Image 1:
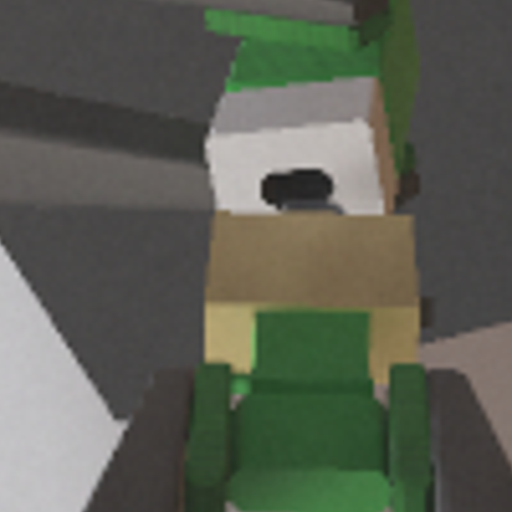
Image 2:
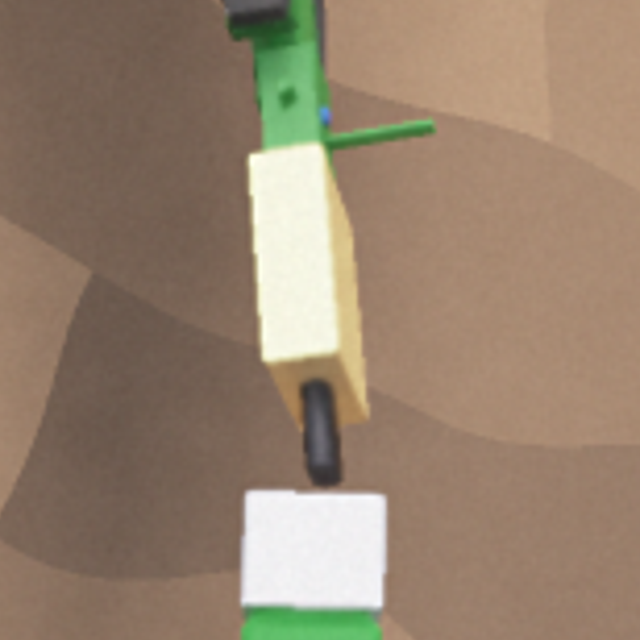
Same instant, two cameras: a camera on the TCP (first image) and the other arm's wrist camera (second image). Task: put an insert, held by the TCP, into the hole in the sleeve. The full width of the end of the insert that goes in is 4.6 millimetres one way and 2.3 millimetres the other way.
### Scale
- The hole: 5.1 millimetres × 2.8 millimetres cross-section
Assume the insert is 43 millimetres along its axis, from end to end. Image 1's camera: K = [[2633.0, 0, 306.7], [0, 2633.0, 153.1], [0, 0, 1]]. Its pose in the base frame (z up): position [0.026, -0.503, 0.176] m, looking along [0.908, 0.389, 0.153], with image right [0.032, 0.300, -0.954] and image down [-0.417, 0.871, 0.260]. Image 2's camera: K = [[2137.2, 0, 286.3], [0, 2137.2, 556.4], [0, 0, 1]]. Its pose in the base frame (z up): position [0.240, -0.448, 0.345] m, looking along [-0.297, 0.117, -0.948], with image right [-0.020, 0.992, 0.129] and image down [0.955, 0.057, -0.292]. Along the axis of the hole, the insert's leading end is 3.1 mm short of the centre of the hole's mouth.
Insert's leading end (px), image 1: (312, 214)
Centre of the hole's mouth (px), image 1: (297, 188)
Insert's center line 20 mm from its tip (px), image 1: (311, 328)
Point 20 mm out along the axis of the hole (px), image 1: (258, 329)
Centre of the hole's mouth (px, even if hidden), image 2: (314, 514)
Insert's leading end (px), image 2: (324, 476)
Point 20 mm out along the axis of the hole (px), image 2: (321, 242)
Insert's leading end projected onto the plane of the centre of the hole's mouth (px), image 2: (323, 518)
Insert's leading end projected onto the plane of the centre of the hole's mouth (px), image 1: (317, 194)
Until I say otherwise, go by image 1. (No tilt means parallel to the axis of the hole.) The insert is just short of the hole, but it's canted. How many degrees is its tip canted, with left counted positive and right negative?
+5°
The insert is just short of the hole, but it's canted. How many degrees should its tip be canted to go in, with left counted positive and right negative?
-5°
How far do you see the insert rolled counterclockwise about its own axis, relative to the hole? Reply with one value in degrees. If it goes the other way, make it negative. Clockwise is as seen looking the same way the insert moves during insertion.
-11
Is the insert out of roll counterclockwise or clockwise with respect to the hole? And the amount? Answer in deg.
Clockwise, 11°
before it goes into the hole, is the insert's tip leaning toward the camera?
no
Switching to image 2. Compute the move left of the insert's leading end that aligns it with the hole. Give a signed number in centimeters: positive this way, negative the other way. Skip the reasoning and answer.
0.06
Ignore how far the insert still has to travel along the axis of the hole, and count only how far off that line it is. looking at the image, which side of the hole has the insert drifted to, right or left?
right
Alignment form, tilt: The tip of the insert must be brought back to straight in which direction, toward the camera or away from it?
The tip must be brought back 8° away from the camera.
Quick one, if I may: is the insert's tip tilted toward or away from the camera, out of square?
Toward
